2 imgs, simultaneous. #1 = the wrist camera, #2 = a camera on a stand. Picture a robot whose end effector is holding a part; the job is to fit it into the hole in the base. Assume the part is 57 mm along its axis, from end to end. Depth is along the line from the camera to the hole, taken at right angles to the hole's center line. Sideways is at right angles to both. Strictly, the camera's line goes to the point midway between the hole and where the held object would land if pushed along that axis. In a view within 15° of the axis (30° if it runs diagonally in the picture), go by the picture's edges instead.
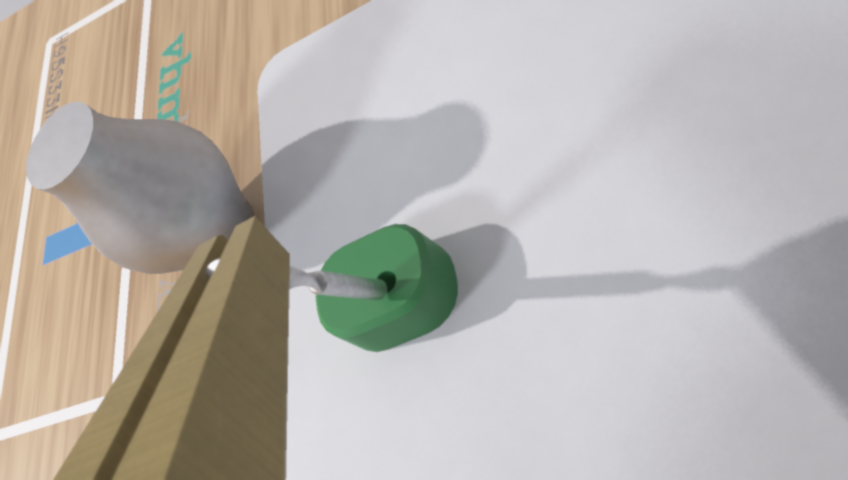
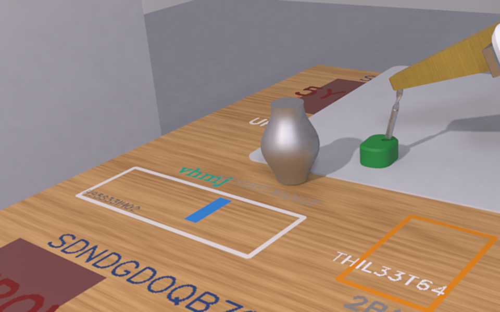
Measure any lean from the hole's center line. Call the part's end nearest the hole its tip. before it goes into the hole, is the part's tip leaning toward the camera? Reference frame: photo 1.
no

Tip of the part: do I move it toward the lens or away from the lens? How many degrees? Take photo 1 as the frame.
Toward the lens, 10°

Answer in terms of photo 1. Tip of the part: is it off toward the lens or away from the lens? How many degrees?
Away from the lens, 10°

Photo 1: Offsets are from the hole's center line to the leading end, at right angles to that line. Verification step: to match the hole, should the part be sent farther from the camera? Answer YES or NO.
YES

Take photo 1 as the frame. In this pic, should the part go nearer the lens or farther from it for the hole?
Farther

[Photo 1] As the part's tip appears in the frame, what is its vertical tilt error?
Tip tilted up

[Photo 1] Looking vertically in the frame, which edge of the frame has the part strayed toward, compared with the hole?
The bottom edge
